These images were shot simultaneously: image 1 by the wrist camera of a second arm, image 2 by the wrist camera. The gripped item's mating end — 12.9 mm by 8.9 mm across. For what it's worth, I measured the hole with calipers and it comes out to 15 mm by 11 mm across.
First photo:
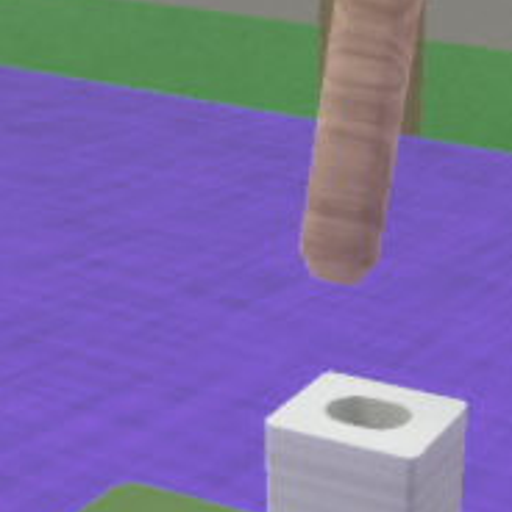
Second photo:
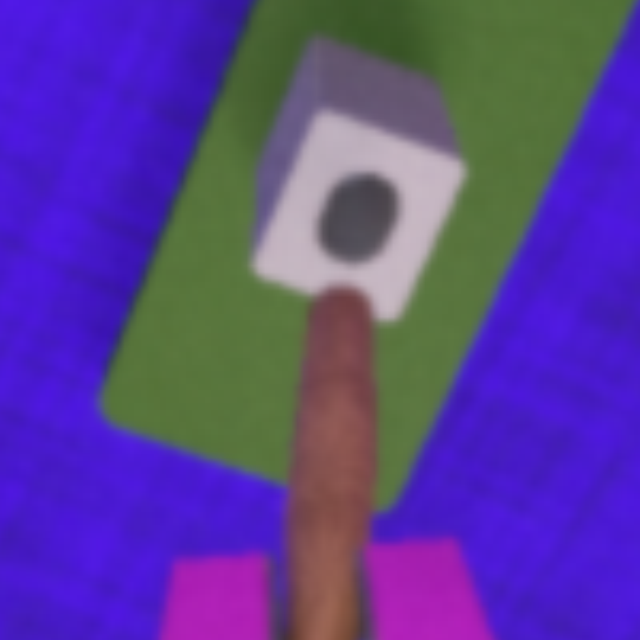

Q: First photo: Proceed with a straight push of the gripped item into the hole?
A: Not yet. Swing the gripped item's back end 8° left and 3° toward the camera, pivoting on its leading end. Turn it 14° clockwise, as seen from its back end. Shift the gripped item 5.9 mm right and 3.9 mm toward the camera. Then guide it straight in.
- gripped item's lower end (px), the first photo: (334, 278)
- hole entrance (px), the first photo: (368, 412)
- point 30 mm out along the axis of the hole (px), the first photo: (372, 241)
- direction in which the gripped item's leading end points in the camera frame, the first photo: [-0.17, 0.91, 0.39]
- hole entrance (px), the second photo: (358, 218)
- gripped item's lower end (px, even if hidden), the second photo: (340, 321)
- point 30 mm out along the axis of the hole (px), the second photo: (369, 302)
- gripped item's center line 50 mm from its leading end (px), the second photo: (332, 456)
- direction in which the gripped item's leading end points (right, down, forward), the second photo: [0.08, -0.23, 0.97]
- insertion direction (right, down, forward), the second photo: [0.02, -0.36, 0.93]
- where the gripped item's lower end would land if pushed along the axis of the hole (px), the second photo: (334, 257)
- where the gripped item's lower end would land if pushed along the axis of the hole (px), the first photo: (333, 401)
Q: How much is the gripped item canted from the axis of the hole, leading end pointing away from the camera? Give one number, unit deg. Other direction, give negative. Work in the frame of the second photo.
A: +8
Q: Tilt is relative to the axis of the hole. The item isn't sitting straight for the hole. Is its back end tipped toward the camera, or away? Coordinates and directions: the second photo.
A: Toward
